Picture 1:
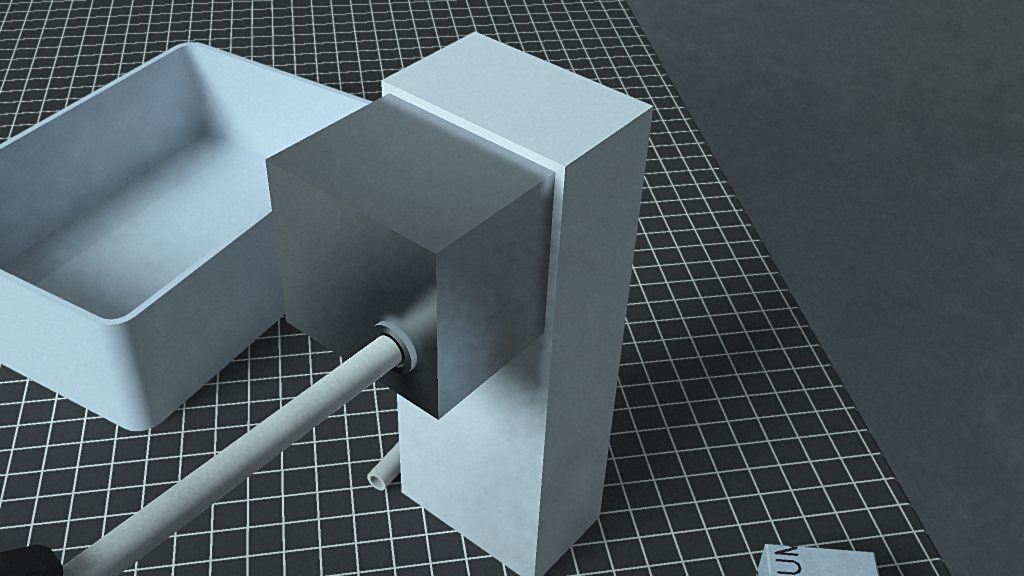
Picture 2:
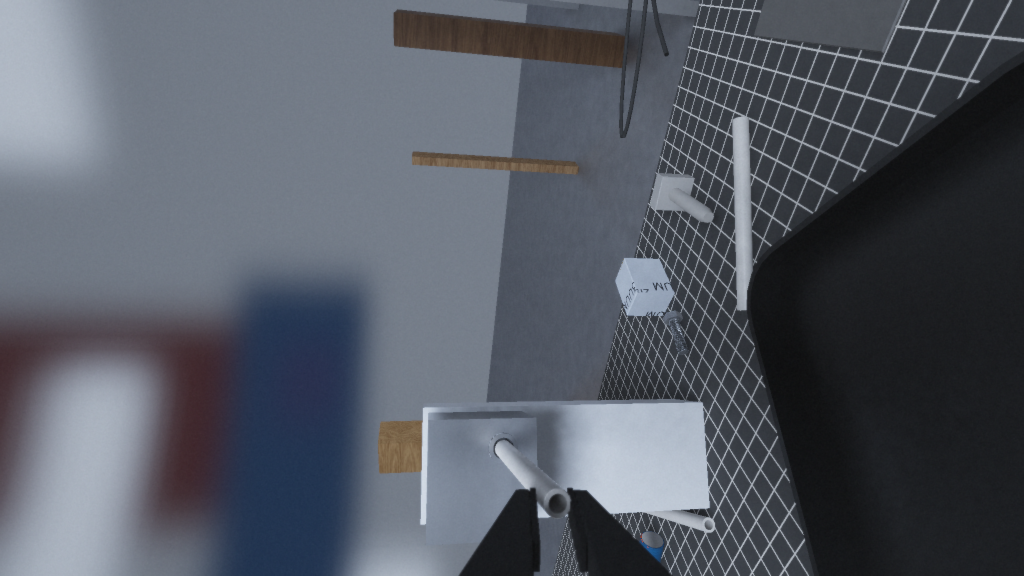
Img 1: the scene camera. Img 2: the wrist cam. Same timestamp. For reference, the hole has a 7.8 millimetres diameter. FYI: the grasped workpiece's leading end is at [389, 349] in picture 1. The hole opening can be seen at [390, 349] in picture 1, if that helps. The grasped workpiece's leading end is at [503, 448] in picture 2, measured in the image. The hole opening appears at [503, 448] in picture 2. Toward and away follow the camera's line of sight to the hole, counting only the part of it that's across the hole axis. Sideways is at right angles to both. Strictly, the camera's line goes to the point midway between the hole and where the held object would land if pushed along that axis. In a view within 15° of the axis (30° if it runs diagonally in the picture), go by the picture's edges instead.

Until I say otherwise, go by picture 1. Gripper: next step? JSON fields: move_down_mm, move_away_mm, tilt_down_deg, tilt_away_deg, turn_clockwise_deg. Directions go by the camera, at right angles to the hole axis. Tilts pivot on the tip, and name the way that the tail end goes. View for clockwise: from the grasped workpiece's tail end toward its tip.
{"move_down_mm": 0.1, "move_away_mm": 0.0, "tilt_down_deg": 0, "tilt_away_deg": 0, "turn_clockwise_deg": 0}
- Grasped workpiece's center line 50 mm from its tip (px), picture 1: [200, 489]
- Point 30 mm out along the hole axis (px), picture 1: [283, 428]
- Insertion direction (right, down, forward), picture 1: [0.63, -0.48, 0.61]
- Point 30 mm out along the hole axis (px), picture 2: [516, 461]
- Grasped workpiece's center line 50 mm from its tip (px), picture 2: [526, 472]
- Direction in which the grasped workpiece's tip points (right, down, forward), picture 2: [-0.17, 0.16, 0.97]
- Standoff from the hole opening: 0.2 mm
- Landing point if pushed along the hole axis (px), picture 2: [503, 448]
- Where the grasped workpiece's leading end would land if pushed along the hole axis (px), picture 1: [390, 349]
